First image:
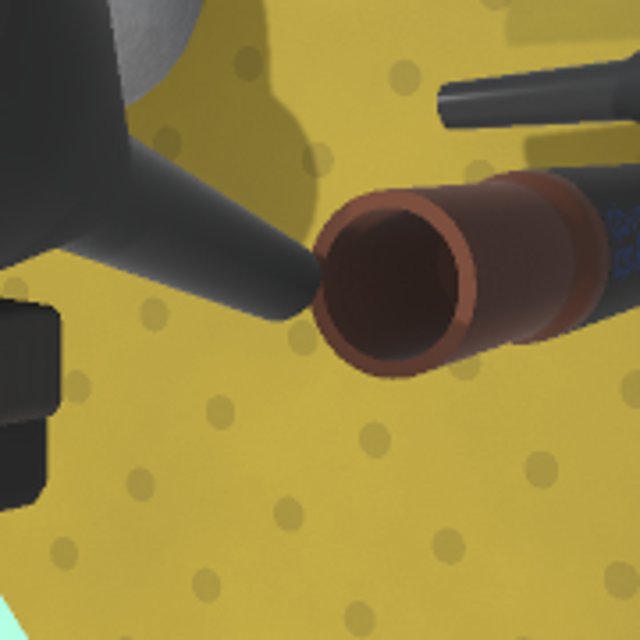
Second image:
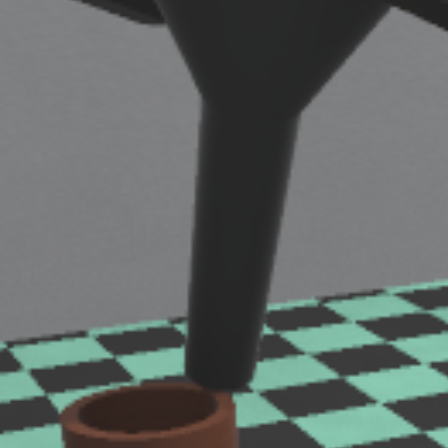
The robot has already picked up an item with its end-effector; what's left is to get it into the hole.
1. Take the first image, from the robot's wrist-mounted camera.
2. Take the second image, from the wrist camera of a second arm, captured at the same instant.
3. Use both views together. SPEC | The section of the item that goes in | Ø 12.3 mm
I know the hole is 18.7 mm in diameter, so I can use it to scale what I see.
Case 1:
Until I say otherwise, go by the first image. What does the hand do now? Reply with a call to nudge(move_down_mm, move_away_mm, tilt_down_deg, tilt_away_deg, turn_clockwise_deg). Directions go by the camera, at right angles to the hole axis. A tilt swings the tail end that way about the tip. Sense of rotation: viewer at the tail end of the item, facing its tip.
nudge(2.8, -13.3, 18, 11, 0)
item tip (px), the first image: (282, 281)
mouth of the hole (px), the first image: (389, 284)
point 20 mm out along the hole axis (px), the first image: (286, 305)
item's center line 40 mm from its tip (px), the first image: (70, 179)
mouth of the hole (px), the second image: (148, 409)
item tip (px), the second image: (219, 369)
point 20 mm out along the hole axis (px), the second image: (133, 259)
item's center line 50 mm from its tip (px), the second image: (261, 22)
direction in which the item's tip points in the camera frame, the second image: [-0.19, 0.75, 0.63]
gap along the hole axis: 0.2 cm
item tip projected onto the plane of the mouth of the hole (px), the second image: (220, 383)
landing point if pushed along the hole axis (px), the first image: (292, 280)
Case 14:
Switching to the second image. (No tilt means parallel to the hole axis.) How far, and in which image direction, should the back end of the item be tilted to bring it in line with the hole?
9° to the left
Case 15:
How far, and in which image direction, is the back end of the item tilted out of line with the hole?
9° to the right
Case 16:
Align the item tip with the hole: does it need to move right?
no
